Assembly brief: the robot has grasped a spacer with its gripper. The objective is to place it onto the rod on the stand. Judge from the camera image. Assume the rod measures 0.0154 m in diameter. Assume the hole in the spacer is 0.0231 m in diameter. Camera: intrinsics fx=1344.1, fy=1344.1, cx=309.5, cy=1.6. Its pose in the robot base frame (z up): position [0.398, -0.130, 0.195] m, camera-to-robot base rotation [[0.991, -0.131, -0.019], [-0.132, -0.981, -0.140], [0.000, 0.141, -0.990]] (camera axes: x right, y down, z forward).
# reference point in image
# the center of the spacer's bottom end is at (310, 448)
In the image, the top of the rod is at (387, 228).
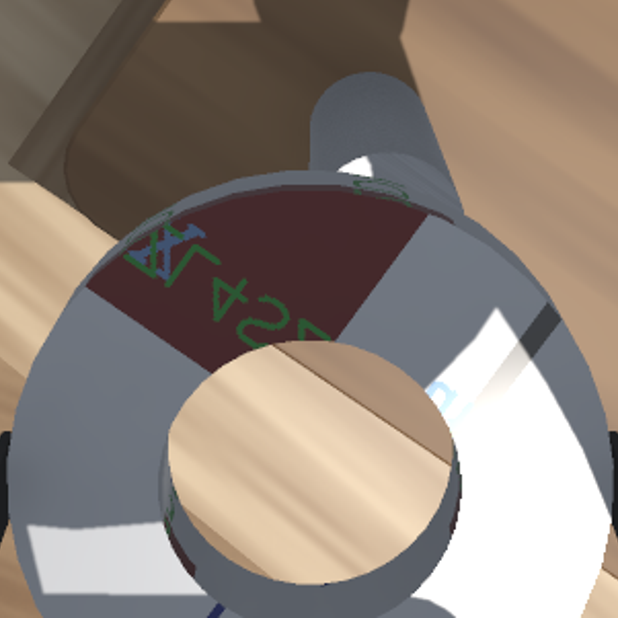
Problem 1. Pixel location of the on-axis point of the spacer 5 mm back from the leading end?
(310, 475)
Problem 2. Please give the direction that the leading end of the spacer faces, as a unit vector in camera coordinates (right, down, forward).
[0.01, -0.09, 1.00]
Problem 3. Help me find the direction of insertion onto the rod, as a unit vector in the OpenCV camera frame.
[0.00, -0.14, 0.99]
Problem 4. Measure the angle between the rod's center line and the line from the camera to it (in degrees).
18.0°
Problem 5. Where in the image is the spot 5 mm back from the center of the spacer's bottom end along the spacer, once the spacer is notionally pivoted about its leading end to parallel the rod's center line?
(310, 478)
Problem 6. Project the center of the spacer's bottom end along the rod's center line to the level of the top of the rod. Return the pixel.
(310, 330)
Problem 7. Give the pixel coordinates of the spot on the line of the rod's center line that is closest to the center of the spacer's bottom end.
(405, 324)
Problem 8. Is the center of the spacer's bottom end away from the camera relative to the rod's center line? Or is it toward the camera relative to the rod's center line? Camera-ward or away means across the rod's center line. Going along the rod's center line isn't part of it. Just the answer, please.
Away
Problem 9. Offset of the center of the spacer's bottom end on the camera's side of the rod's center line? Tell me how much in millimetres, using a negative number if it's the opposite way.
-9.8
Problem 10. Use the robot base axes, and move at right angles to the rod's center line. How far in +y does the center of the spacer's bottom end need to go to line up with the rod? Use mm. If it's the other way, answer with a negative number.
9.4
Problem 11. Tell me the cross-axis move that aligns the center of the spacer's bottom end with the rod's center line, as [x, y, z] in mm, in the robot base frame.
[8.9, 9.4, 0.0]
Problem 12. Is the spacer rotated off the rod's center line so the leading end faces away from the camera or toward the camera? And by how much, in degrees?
Away, 2.7°
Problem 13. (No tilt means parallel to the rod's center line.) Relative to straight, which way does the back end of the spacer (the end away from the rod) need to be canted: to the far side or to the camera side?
Far side
